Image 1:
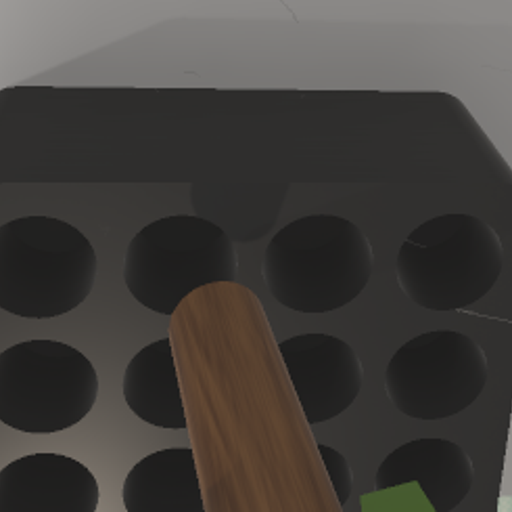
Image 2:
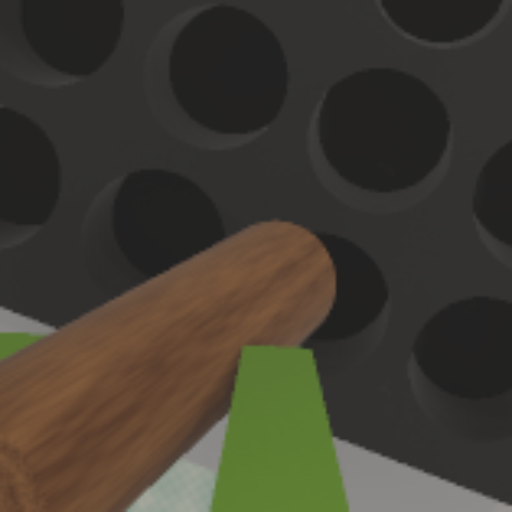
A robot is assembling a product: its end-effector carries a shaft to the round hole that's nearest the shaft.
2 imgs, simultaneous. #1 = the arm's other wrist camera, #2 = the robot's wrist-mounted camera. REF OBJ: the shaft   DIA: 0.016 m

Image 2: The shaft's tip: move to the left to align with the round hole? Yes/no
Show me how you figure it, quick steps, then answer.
Tip at (276, 282), round hole at (317, 305)
Gap along the axis ≈ 11.8 mm
Pushed straight in, it lands at (284, 264)
Its miss has a component of 32.8 px to the left
Scale that way ≈ 7.2 px/mm
Offset = 32.8 / 7.2 = 4.6 mm
Answer: no
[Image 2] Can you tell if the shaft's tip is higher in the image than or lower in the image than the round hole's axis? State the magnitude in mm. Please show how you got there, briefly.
Tip at (276, 282), round hole at (317, 305)
Gap along the axis ≈ 11.8 mm
Pushed straight in, it lands at (284, 264)
Its miss has a component of 40.4 px toward the top of the picture
Scale that way ≈ 7.19 px/mm
Offset = 40.4 / 7.19 = 5.6 mm
Answer: 5.6 mm higher
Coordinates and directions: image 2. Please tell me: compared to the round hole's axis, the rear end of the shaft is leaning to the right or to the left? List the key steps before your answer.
Tip at (276, 282)
50 mm back along its center line: (147, 375)
If it were straight, that would be at (227, 386)
The difference has a component of 80.2 px to the left
At about 10.3 px/mm, that's 80.2 / 10.3 = 7.8 mm
Its rear end leans asin(7.8 / 50) = 9° that way, so its tip points to the right
Answer: left
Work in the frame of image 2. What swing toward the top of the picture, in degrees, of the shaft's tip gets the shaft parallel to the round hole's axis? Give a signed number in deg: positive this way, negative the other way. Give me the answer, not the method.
1
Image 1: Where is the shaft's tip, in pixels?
(217, 325)
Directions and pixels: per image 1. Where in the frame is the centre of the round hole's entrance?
(180, 266)
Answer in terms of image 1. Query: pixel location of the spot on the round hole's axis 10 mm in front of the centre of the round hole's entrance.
(179, 300)
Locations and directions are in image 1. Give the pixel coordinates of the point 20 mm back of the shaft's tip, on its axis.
(240, 405)
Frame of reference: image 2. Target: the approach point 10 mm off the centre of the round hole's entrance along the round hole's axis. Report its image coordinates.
(312, 321)
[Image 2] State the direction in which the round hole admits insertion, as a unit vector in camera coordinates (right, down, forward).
[0.02, -0.01, 1.00]
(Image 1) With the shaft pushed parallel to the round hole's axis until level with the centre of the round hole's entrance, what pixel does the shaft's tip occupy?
(215, 283)
